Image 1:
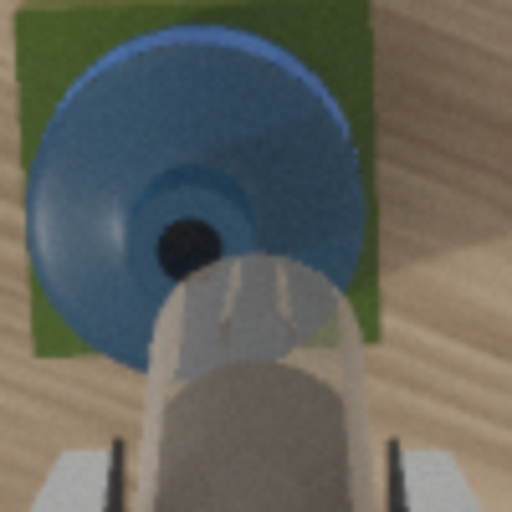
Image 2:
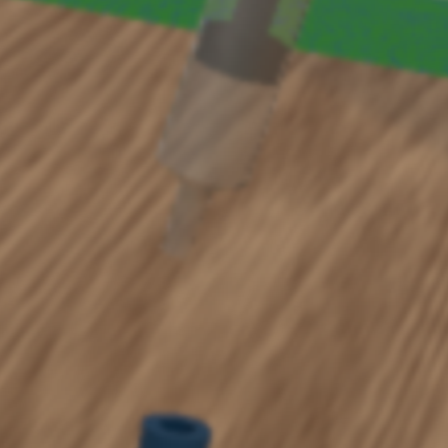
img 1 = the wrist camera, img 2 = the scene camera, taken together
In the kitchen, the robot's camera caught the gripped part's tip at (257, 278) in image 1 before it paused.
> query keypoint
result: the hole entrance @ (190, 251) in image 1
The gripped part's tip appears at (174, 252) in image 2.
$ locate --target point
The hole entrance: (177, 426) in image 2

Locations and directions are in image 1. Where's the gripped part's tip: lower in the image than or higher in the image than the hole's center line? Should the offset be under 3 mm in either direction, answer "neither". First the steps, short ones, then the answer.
Tip at (257, 278), hole at (190, 251)
Gap along the axis ≈ 29.1 mm
Pushed straight in, it lands at (257, 212)
Its miss has a component of 38.9 px toward the top of the picture
Scale that way ≈ 10.33 px/mm
Offset = 38.9 / 10.33 = 3.8 mm
Final answer: Higher
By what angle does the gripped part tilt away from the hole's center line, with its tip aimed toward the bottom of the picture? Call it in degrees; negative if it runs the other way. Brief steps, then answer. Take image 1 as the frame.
Tip at (257, 278)
30 mm back along its center line: (256, 434)
If it were straight, that would be at (257, 369)
The difference has a component of 66.2 px toward the bottom of the picture
At about 13.56 px/mm, that's 66.2 / 13.56 = 4.9 mm
Its back end leans asin(4.9 / 30) = 9° that way, so its tip points toward the top of the picture
Final answer: -9
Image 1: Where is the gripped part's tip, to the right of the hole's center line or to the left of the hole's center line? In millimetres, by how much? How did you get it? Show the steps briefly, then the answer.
Tip at (257, 278), hole at (190, 251)
Gap along the axis ≈ 29.1 mm
Pushed straight in, it lands at (257, 212)
Its miss has a component of 67.2 px to the right
Scale that way ≈ 10.54 px/mm
Offset = 67.2 / 10.54 = 6.4 mm
Final answer: 6.4 mm right
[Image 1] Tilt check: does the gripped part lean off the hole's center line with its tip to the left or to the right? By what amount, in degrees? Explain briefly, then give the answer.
Tip at (257, 278)
30 mm back along its center line: (256, 434)
If it were straight, that would be at (257, 369)
The difference has a component of 0.7 px to the left
At about 14.06 px/mm, that's 0.7 / 14.06 = 0.0 mm
Its back end leans asin(0.0 / 30) = 0° that way
Final answer: 0°
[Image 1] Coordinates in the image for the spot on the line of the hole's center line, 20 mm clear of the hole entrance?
(183, 298)
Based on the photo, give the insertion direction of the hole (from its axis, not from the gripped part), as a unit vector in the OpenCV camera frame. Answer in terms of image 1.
[0.00, -0.27, 0.96]
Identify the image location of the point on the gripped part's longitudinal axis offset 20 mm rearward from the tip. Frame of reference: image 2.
(210, 143)
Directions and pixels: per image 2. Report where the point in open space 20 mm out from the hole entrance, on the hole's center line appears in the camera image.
(194, 317)
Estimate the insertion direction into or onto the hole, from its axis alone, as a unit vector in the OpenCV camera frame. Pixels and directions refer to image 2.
[-0.12, 0.91, 0.40]
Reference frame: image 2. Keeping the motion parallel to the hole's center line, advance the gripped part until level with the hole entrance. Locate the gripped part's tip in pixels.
(149, 411)
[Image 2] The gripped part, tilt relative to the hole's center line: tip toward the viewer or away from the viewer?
Toward
